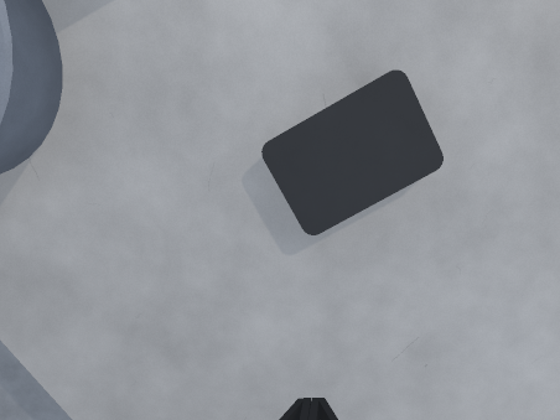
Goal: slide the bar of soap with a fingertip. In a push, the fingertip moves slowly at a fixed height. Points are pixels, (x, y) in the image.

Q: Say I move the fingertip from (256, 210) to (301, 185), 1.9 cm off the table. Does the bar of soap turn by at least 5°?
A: No
